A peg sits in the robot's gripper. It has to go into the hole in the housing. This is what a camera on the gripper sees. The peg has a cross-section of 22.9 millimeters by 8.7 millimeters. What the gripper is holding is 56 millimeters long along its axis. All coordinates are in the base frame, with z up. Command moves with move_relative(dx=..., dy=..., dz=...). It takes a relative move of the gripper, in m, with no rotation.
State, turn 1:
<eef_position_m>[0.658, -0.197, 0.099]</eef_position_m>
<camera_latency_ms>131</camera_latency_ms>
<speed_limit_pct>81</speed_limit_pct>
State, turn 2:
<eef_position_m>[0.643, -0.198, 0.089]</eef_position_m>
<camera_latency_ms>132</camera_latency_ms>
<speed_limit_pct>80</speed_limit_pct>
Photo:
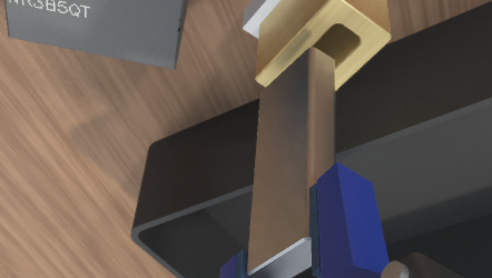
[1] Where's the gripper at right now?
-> [0.643, -0.198, 0.089]

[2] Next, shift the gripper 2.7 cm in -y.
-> move_relative(dx=0.000, dy=-0.027, dz=0.000)

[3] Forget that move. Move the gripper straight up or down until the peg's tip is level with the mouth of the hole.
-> move_relative(dx=0.000, dy=0.000, dz=-0.008)
